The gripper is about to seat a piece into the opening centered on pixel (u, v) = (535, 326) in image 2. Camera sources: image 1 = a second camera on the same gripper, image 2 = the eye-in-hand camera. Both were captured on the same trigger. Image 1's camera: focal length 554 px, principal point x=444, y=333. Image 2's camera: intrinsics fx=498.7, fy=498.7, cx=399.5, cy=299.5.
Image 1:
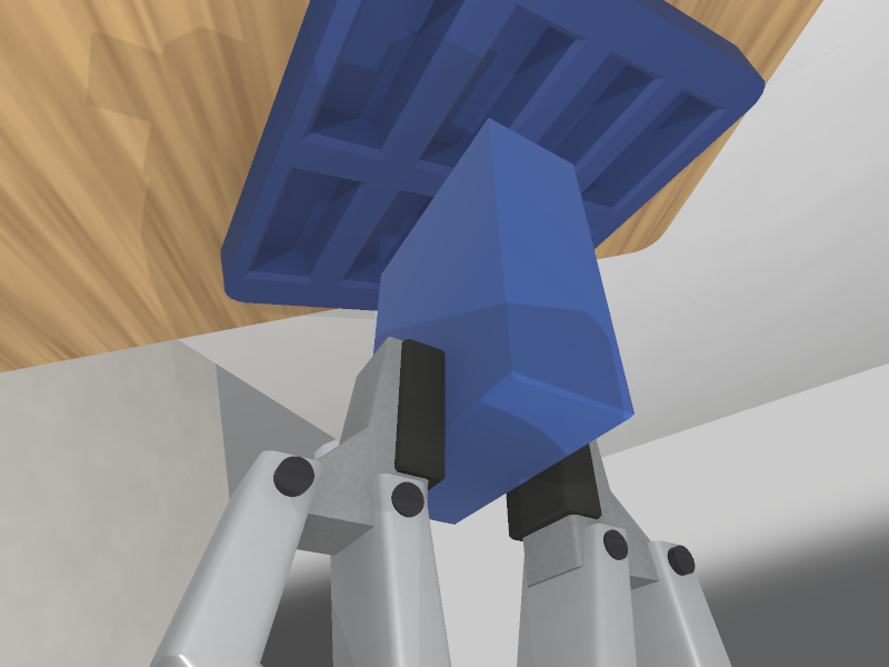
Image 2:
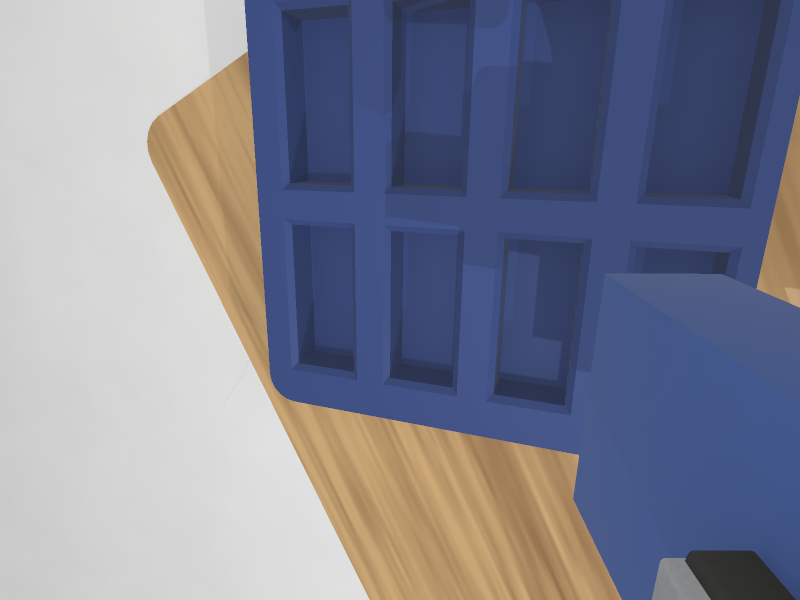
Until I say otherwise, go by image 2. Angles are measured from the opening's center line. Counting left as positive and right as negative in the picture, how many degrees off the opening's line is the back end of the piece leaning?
-19°
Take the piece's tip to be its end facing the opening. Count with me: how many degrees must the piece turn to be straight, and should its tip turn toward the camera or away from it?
4 degrees, away from the camera.
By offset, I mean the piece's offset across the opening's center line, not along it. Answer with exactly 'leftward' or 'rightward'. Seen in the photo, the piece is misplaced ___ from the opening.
rightward
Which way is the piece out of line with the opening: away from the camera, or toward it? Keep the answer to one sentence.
It is out of line toward the camera.
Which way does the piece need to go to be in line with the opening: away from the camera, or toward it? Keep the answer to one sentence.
It needs to go away from the camera.
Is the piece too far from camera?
No
